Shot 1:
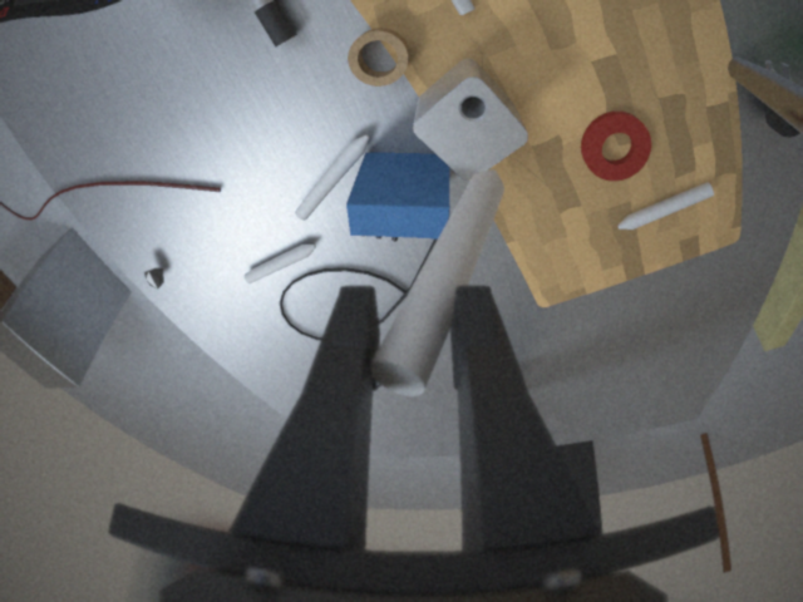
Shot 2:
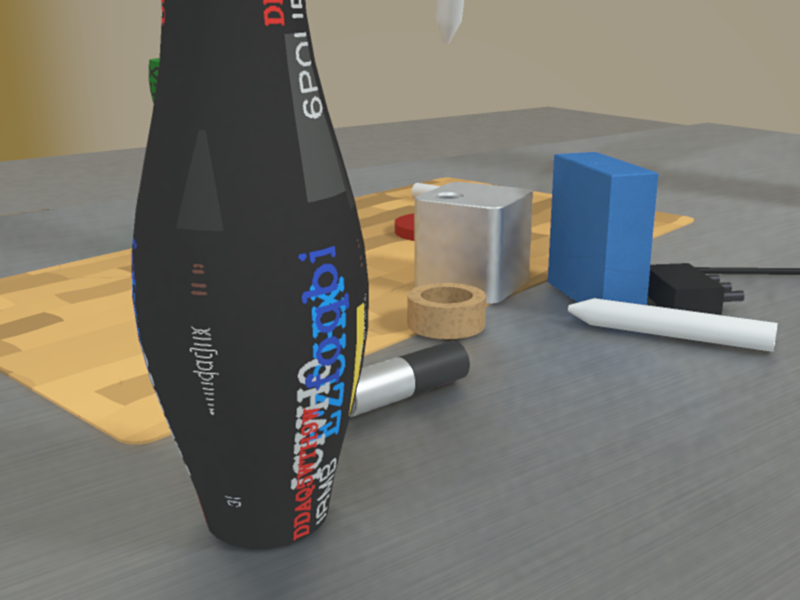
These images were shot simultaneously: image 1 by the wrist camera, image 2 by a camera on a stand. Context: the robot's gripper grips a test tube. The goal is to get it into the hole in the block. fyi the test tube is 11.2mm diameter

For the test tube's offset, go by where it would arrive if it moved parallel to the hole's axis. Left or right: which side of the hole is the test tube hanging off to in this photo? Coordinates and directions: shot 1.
right

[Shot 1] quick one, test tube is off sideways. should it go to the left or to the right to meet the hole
to the left

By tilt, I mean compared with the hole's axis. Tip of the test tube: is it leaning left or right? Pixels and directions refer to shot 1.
Right.

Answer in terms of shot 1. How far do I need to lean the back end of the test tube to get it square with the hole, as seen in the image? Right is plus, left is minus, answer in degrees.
17°
